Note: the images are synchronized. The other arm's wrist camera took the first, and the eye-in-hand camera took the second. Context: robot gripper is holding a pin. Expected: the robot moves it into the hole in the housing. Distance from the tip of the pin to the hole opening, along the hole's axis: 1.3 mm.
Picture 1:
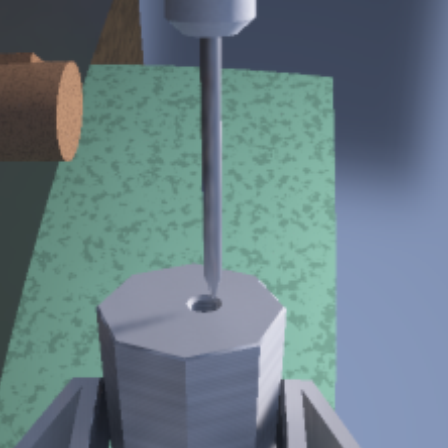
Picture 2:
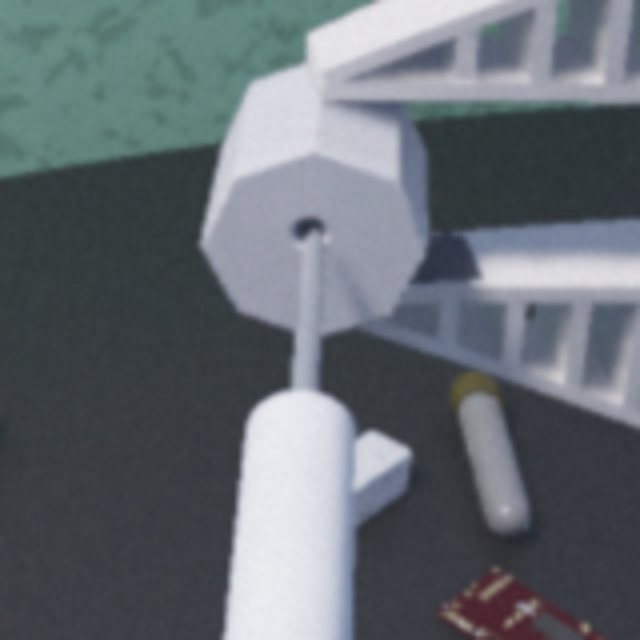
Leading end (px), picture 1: [213, 298]
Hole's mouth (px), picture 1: [204, 303]
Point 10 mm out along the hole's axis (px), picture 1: [204, 238]
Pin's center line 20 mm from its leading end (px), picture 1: [211, 161]
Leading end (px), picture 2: [315, 230]
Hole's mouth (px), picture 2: [309, 233]
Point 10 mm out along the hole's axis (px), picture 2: [304, 278]
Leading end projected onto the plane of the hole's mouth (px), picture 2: [316, 224]
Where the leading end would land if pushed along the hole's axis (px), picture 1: [213, 306]
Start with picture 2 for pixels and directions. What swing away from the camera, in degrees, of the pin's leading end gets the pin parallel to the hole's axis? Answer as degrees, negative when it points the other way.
1
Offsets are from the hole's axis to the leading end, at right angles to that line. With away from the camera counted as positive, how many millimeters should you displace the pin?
1.3 mm
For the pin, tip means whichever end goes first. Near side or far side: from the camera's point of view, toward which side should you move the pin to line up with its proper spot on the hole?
Far side
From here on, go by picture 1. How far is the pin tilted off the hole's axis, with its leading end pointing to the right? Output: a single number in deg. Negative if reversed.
1
